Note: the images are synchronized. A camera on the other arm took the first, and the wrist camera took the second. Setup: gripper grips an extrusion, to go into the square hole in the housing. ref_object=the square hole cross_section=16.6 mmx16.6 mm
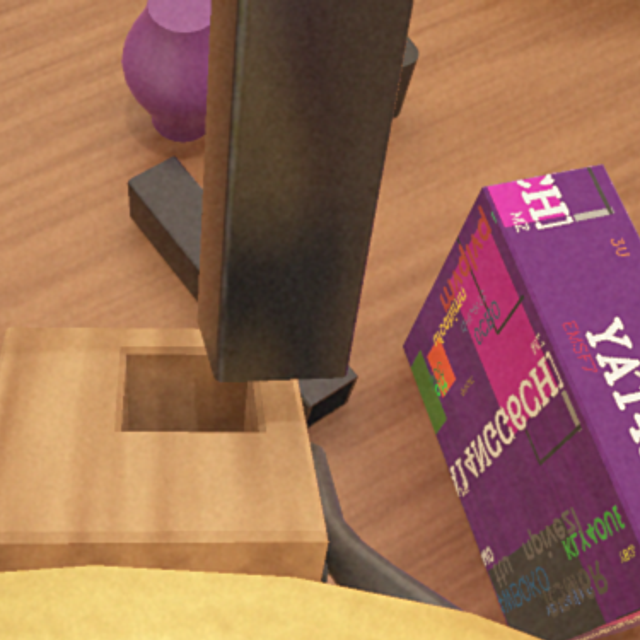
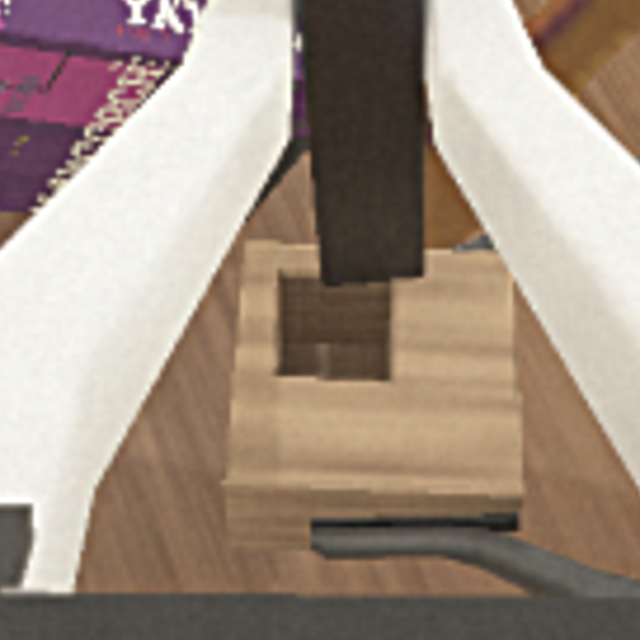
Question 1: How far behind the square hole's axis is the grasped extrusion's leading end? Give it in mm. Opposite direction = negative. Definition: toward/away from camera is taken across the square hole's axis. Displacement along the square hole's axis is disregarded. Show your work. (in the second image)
The second image: leading end at (368, 239), square hole at (336, 324)
The first image: leading end at (269, 345), square hole at (189, 386)
Let g be the gap along the axis, d the offset away from the second image's camera, and s the offset to the right in the second image
s ≈ 3.9 mm
In the second image it looks 12.4 mm out along the axis: 0.51 g + 0.86 d - 0.01 s = 12.4
In the first image it looks 4.9 mm out along the axis: 0.81 g - 0.59 s = 4.9
Solving: g = 8.9 mm, d = 9.2 mm
=> 9.2

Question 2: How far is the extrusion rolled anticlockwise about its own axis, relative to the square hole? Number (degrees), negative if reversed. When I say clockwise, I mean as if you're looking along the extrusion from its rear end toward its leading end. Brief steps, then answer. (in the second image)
Across its leading end, its midline runs from (317, 243) to (420, 234)
Matched to the square hole, that would run from (317, 239) to (420, 239)
So it's rolled about 6° anticlockwise
=> 6

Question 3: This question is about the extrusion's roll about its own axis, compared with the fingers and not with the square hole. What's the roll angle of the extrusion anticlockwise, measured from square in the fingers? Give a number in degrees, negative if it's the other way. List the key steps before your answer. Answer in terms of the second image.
Across its leading end, its midline runs from (317, 243) to (420, 234)
Square in the fingers, that would run from (317, 240) to (420, 238)
So it's rolled about 5° anticlockwise
=> 5

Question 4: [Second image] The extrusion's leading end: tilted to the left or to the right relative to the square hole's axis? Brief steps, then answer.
Leading end at (368, 239)
30 mm back along its center line: (363, 105)
If it were straight, that would be at (378, 108)
The difference has a component of 16.0 px to the left
At about 7.71 px/mm, that's 16.0 / 7.71 = 2.1 mm
Its rear end leans asin(2.1 / 30) = 4° that way, so its leading end points to the right
=> right

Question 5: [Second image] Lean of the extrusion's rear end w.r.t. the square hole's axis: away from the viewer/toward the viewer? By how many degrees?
away, 1°
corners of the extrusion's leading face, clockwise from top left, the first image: (195, 316), (315, 313), (349, 377), (215, 383)
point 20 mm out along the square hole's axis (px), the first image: (192, 237)
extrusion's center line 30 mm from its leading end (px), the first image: (300, 57)
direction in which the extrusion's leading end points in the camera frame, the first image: [-0.06, 0.76, 0.65]
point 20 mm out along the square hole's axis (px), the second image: (340, 247)
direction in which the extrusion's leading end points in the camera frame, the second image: [0.04, 0.68, 0.73]
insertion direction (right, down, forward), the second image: [-0.03, 0.66, 0.75]
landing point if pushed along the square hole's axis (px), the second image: (366, 272)
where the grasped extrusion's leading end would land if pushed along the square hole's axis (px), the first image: (263, 407)

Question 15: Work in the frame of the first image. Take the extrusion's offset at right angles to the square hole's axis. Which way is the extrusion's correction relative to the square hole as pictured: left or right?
Left

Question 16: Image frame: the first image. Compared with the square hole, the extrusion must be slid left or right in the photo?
Left
